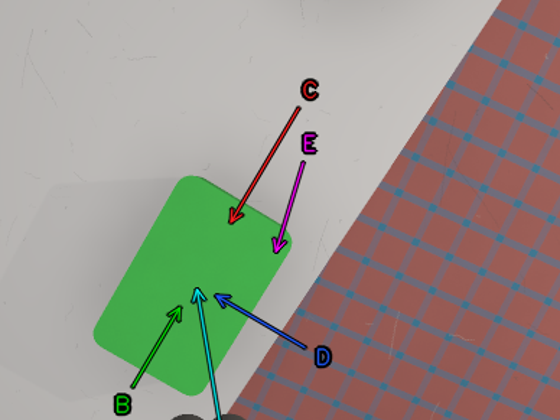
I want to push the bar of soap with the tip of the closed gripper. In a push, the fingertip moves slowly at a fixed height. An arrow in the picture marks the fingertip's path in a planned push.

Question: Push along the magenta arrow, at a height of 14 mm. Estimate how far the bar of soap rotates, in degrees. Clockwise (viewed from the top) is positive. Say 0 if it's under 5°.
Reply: 19

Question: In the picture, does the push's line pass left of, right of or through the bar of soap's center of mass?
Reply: Right of it

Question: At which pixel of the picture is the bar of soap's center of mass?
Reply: (194, 283)

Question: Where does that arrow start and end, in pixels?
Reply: From (303, 162) to (276, 251)
